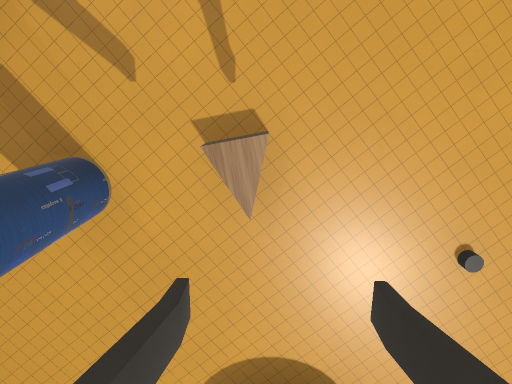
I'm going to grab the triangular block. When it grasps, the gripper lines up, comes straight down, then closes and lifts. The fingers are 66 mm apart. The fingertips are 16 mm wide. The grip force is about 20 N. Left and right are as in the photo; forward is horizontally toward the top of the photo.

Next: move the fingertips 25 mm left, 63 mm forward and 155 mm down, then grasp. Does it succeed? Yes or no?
No
